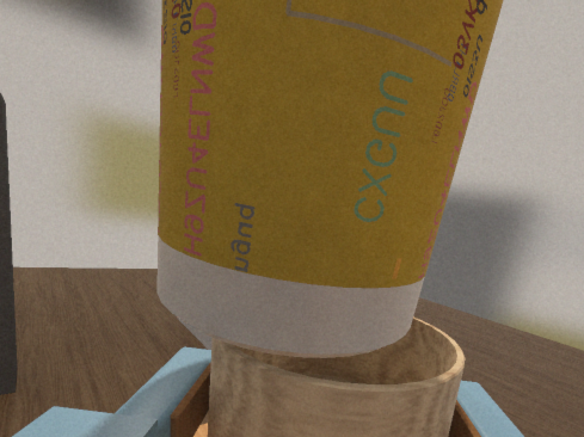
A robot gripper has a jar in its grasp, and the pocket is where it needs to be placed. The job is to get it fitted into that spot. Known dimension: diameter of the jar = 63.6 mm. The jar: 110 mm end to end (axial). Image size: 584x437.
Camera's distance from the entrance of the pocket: 9.5 cm

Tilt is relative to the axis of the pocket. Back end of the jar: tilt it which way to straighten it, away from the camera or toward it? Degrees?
Away from the camera, 6°

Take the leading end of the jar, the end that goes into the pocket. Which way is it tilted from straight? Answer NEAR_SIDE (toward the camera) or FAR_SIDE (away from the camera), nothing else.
FAR_SIDE
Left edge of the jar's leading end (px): (178, 278)
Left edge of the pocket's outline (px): (226, 313)
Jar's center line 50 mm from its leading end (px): (320, 87)

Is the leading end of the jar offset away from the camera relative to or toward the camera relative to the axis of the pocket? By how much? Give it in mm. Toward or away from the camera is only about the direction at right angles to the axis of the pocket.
Toward, 5 mm
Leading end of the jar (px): (288, 297)
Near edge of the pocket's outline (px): (343, 382)
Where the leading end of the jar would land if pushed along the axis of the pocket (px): (285, 327)
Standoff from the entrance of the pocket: 8 mm
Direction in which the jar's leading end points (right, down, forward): [-0.16, 0.94, 0.31]

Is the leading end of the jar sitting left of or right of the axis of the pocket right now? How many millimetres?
Left, 14 mm
